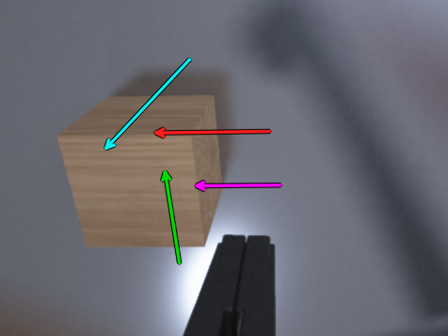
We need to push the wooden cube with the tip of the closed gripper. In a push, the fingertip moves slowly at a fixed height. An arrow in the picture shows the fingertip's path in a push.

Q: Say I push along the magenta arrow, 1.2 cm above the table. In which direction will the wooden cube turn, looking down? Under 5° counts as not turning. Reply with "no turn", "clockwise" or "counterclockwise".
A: clockwise
